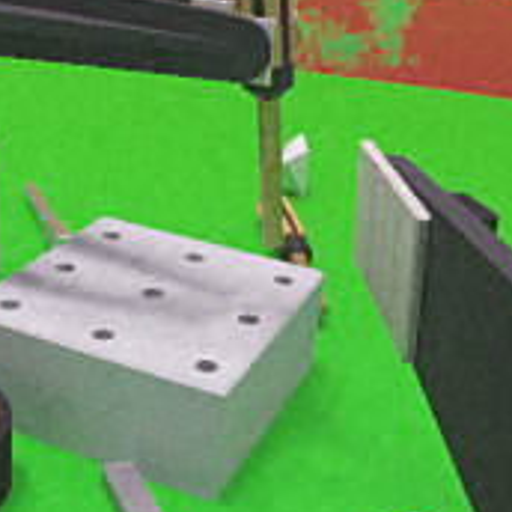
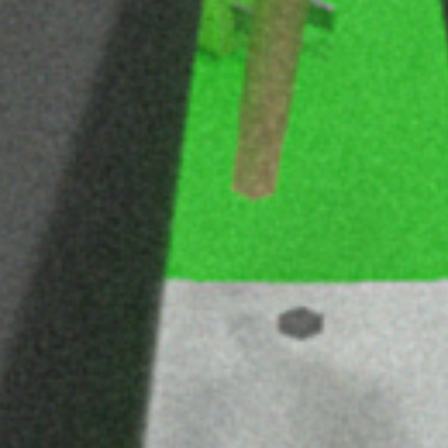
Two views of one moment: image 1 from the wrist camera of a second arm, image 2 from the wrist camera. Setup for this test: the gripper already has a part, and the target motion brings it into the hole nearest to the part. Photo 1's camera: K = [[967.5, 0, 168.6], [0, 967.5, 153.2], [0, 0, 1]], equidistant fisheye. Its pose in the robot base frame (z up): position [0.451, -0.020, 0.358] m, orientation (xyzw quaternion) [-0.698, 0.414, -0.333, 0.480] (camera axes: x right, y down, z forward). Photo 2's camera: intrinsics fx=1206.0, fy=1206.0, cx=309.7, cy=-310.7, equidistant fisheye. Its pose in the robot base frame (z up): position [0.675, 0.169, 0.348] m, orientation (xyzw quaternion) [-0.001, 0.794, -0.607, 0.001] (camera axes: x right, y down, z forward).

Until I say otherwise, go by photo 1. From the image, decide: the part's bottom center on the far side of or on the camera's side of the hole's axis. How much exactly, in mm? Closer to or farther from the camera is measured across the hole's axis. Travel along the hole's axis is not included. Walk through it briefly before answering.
Photo 1: bottom at [273, 244], hole at [249, 319]
Photo 2: bottom at [253, 185], hole at [300, 323]
Let g be the gap along the axis, d the offset away from photo 1's camera, and s the offset to the right in photo 1
s ≈ 4.3 mm
In photo 1 it looks 21.0 mm out along the axis: 0.88 g + 0.47 d = 21.0
In photo 2 it looks -5.6 mm across the axis (right is positive): -0.96 d - 0.3 s = -5.6
Solving: g = 21.5 mm, d = 4.5 mm
So: 4.5 mm to the far side
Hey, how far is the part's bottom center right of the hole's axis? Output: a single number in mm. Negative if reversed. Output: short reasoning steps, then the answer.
Bottom at [273, 244], hole at [249, 319]
Gap along the axis ≈ 21.4 mm
Pushed straight in, it lands at [265, 313]
Its miss has a component of 15.4 px right
Scale that way ≈ 3.59 px/mm
Offset = 15.4 / 3.59 = 4.3 mm
So: 4.3
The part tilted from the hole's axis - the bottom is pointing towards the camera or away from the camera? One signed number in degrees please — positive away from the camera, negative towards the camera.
6
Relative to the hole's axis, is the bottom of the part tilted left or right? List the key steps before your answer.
Bottom at [273, 244]
50 mm back along its center line: [267, 69]
If it were straight, that would be at [293, 65]
The difference has a component of 25.7 px left
At about 3.94 px/mm, that's 25.7 / 3.94 = 6.5 mm
Its tail end leans asin(6.5 / 50) = 7° that way, so its bottom points right
So: Right
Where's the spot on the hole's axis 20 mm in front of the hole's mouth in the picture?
[256, 254]
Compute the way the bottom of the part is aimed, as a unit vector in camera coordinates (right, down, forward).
[0.08, 0.92, 0.39]
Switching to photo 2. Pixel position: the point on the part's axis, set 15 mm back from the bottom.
[267, 93]
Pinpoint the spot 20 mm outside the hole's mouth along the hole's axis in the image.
[299, 208]
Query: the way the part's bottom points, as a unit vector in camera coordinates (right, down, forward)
[-0.14, 0.93, 0.35]
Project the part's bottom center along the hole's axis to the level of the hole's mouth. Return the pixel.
[257, 308]
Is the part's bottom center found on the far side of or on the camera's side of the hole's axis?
Far side
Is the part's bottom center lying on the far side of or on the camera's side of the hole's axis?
Far side
